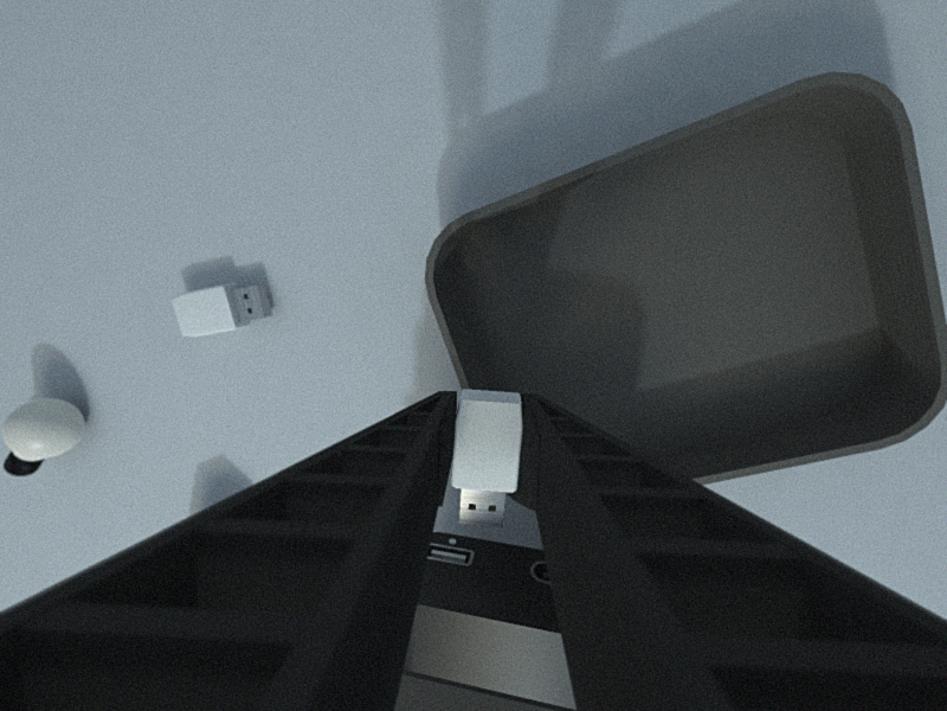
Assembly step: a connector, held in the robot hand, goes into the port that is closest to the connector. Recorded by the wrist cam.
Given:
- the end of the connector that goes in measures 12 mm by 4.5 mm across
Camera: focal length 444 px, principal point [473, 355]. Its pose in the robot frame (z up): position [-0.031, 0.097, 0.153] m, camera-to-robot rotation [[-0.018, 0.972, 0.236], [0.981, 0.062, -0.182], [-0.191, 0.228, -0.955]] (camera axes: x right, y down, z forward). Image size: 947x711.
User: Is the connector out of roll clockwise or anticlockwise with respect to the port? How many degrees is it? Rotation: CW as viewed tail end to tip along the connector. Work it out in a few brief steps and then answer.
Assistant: Across its tip, its midline runs from [458, 519] to [502, 522]
Matched to the port, that would run from [459, 517] to [502, 525]
So it's rolled about 9° anticlockwise
Answer: anticlockwise, 9 degrees
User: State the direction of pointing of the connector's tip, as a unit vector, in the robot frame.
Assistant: [1.00, -0.05, -0.01]
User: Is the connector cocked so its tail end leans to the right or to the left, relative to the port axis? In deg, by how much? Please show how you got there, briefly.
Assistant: Tip at [480, 521]
30 mm back along its center line: [489, 418]
If it were straight, that would be at [487, 417]
The difference has a component of 1.2 px to the right
At about 3.94 px/mm, that's 1.2 / 3.94 = 0.3 mm
Its tail end leans asin(0.3 / 30) = 1° that way, so its tip points to the left
Answer: right, 1 degree
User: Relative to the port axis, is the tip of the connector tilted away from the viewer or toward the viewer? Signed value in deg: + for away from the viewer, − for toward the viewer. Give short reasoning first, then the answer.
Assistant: Tip at [480, 521]
30 mm back along its center line: [489, 418]
If it were straight, that would be at [487, 417]
The difference has a component of 0.7 px toward the viewer
At about 1.49 px/mm, that's 0.7 / 1.49 = 0.5 mm
Its tail end leans asin(0.5 / 30) = 1° that way, so its tip points away from the viewer
Answer: +1
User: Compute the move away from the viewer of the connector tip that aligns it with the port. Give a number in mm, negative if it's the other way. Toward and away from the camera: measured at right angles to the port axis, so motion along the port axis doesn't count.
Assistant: -0.7
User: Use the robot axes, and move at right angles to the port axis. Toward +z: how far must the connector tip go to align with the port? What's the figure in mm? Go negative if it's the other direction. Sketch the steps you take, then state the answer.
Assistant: Move to the right ≈ -8.4 mm, along [0.04, 0.98, -0.17]
Move away from the viewer ≈ -0.7 mm, along [-0.01, -0.17, -0.98]
z: -8.4 × -0.17 + -0.7 × -0.98 = 2.1 mm
Answer: +2.1
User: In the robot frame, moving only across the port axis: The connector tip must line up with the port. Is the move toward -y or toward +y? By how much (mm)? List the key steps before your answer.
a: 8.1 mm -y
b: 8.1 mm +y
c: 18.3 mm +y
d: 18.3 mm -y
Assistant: Move to the right ≈ -8.4 mm, along [0.04, 0.98, -0.17]
Move away from the viewer ≈ -0.7 mm, along [-0.01, -0.17, -0.98]
y: -8.4 × 0.98 + -0.7 × -0.17 = -8.1 mm
Answer: a
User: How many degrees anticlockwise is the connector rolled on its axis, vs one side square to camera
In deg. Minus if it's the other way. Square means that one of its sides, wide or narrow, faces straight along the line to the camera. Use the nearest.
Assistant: +2
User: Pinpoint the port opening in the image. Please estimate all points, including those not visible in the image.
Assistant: [447, 554]
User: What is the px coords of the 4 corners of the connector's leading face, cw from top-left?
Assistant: [459, 514], [502, 517], [503, 528], [458, 524]
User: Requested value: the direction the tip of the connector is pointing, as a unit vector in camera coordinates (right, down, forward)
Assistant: [-0.07, 0.96, 0.26]
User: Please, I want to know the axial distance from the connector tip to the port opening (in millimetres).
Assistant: 10.4 mm
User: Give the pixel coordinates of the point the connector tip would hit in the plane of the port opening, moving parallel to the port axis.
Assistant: [478, 554]
